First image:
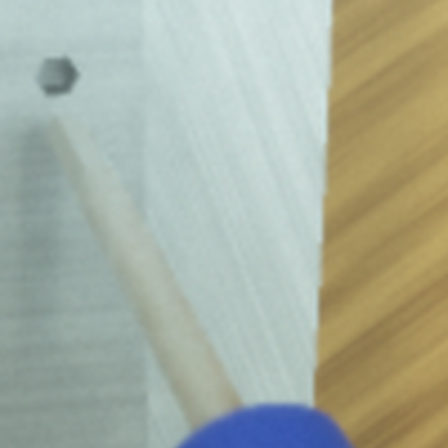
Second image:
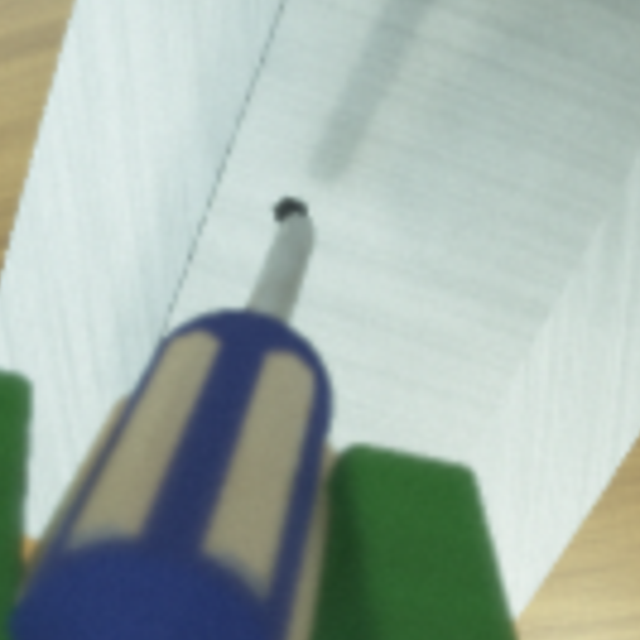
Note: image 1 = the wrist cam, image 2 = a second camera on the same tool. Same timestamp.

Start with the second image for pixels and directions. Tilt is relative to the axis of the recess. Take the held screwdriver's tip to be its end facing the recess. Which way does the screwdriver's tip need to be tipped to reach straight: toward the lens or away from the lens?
Toward the lens, by 17°.

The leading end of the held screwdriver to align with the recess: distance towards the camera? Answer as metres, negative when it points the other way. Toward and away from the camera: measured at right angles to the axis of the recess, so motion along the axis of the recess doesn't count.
-0.0029

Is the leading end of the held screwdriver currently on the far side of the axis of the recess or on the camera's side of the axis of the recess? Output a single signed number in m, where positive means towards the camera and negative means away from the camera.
0.0029
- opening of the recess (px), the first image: (57, 76)
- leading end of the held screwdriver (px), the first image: (66, 128)
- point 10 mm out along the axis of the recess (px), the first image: (71, 98)
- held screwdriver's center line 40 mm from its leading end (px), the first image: (219, 421)
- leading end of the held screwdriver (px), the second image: (297, 231)
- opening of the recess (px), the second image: (290, 212)
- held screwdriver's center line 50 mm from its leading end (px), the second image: (230, 421)
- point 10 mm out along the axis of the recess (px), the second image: (283, 264)
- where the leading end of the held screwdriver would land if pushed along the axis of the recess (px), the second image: (303, 189)
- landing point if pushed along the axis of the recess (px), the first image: (54, 108)
